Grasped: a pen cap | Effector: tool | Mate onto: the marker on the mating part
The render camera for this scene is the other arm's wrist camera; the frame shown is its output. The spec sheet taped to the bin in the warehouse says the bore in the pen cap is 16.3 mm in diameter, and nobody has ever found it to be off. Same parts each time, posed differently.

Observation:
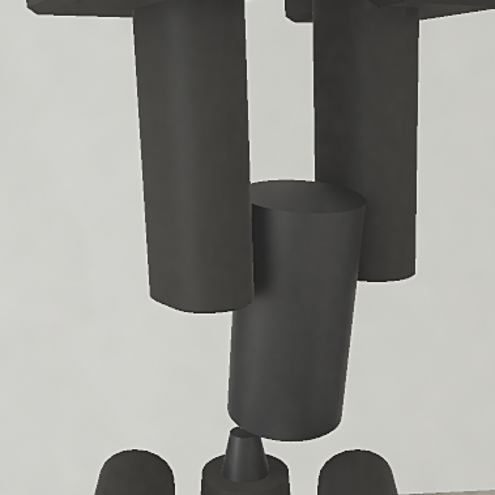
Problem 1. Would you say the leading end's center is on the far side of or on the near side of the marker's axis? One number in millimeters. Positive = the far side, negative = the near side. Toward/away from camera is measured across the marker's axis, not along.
5
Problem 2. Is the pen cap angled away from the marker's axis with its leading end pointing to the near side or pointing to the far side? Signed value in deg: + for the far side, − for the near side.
6.6
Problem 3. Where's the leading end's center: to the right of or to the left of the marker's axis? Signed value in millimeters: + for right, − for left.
6
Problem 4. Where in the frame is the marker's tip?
(244, 431)
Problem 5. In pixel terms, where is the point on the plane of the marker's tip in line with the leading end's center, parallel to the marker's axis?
(284, 419)
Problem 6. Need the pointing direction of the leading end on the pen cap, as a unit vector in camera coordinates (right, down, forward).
[-0.05, 0.92, 0.38]

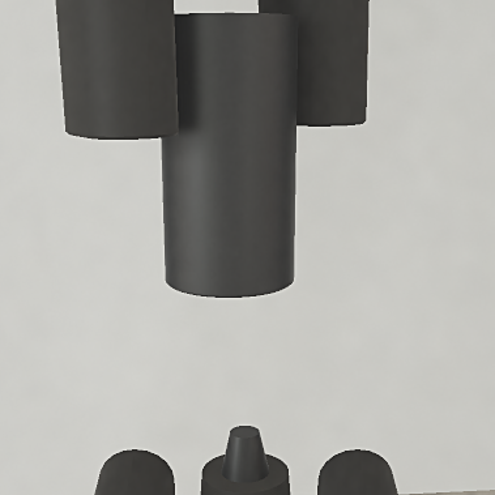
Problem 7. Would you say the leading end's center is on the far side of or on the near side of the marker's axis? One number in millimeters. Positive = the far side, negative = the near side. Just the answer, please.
-3
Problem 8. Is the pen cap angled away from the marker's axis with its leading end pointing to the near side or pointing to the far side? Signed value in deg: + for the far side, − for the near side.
0.9
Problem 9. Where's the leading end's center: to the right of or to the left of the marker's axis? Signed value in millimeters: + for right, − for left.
-2
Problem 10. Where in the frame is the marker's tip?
(244, 431)
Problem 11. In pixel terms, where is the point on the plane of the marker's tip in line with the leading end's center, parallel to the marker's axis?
(232, 441)
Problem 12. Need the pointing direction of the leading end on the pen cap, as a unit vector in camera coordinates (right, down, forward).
[0.00, 0.96, 0.28]

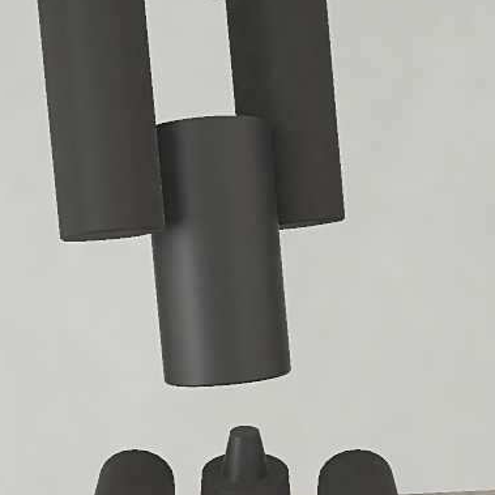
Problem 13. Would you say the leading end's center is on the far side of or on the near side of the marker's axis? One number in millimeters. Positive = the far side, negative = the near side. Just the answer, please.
-6
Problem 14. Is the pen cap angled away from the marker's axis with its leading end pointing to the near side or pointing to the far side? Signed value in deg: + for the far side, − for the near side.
-13.8
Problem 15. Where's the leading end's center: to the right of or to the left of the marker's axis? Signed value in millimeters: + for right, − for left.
-2
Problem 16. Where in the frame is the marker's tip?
(244, 431)
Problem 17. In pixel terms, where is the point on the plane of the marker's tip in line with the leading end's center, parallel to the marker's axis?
(229, 449)
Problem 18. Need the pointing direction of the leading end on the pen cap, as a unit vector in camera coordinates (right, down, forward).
[0.09, 1.00, 0.03]

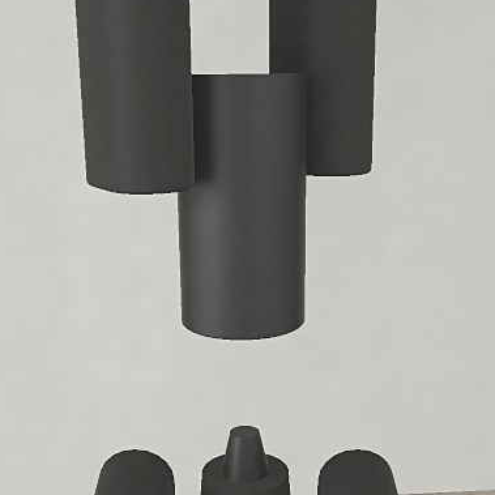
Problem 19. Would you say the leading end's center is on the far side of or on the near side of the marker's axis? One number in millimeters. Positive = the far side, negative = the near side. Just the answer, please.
0
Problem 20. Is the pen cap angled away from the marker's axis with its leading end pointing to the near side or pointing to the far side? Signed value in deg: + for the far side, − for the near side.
0.0
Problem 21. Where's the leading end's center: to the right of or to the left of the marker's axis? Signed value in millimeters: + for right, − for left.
0
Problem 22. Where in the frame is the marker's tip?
(244, 431)
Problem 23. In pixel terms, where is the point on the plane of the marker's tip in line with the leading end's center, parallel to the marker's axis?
(244, 431)
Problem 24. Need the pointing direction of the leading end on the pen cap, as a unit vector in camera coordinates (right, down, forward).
[0.01, 0.96, 0.27]

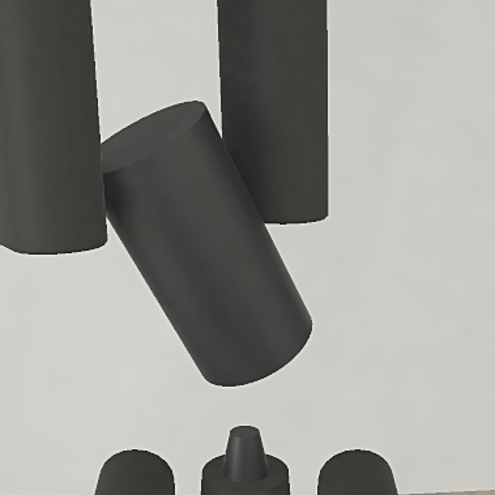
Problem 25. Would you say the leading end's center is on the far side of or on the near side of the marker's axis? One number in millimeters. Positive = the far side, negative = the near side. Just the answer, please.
-1
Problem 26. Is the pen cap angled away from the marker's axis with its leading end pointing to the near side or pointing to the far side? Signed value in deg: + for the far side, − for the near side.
15.0
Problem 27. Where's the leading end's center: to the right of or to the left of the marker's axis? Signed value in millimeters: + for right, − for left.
2
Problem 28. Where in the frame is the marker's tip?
(244, 431)
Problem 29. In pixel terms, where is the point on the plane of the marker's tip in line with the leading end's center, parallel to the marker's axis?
(257, 434)
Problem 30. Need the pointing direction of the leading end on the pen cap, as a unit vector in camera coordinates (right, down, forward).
[0.42, 0.78, 0.46]

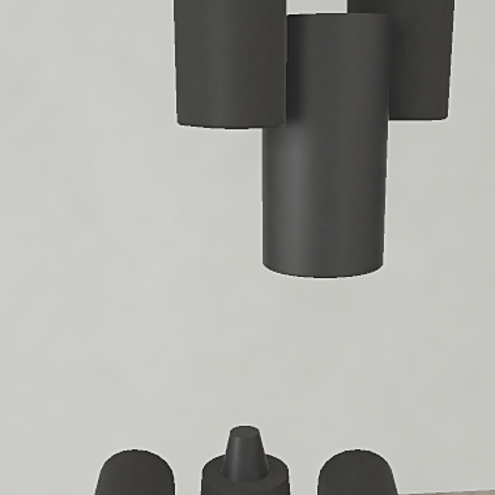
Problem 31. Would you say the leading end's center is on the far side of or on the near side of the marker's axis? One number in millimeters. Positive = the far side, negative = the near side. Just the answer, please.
5
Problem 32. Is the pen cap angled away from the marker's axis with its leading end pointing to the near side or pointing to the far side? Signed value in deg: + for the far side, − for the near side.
0.0
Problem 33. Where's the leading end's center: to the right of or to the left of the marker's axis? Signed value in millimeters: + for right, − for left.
12
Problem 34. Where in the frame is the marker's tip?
(244, 431)
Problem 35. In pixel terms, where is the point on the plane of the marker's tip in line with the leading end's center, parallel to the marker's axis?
(320, 417)
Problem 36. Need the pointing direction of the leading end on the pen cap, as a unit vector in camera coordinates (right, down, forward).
[0.01, 0.96, 0.27]

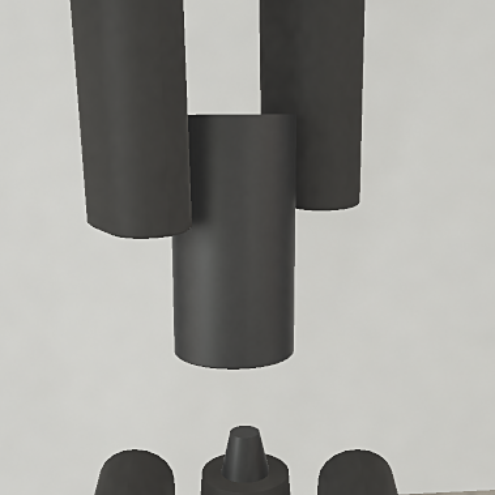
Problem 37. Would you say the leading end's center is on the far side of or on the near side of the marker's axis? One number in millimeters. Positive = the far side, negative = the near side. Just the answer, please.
2
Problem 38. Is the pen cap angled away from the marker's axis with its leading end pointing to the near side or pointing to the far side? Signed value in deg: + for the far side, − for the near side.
-3.0
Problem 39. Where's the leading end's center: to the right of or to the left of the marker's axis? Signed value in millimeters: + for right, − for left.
-1
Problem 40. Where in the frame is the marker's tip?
(244, 431)
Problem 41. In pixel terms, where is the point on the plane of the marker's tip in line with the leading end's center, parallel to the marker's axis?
(235, 425)
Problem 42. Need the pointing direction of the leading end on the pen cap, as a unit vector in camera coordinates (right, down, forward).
[0.00, 0.98, 0.22]

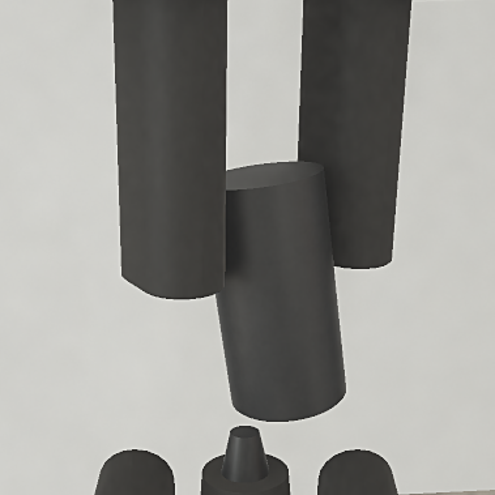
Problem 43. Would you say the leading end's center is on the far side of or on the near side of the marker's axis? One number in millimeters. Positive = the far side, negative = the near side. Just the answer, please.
5
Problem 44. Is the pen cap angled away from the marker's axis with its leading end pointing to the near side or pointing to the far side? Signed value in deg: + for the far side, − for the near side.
3.8
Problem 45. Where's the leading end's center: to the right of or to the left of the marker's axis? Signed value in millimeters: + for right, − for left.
7
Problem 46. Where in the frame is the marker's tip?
(244, 431)
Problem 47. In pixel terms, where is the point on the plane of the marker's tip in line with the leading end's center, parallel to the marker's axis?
(288, 418)
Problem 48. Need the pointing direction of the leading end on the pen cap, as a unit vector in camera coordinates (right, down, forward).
[0.13, 0.94, 0.32]
